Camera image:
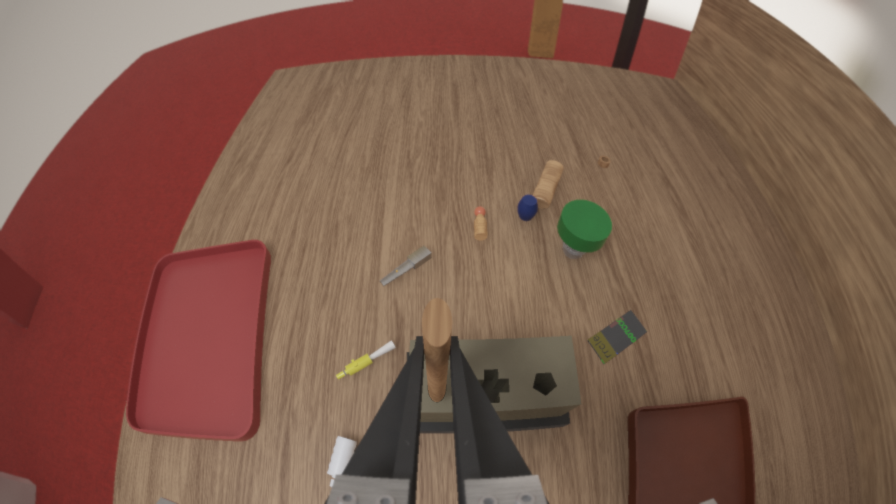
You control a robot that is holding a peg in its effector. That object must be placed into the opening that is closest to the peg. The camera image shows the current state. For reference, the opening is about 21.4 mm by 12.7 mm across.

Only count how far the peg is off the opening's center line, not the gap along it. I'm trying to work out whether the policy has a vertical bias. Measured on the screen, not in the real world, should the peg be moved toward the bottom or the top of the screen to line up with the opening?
Top

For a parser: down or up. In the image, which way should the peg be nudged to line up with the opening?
up

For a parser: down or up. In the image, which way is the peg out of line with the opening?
down
